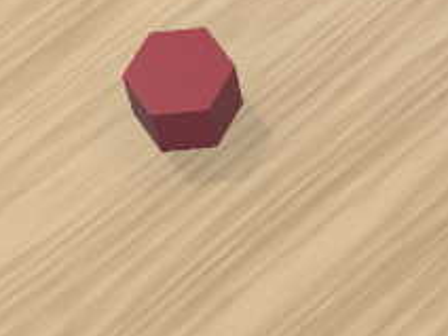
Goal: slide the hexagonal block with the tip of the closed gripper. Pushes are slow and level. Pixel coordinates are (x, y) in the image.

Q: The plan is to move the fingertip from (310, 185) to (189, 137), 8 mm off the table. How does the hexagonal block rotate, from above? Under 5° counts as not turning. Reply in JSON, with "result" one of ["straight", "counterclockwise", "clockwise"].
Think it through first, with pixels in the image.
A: In the image, it goes mostly left.
The center of mass is at (183, 89). Projected to the push's height, it's at (185, 96).
The push's line passes below the center of mass.
Pushing left, below the center of mass, turns it clockwise.
Answer: {"result": "clockwise"}
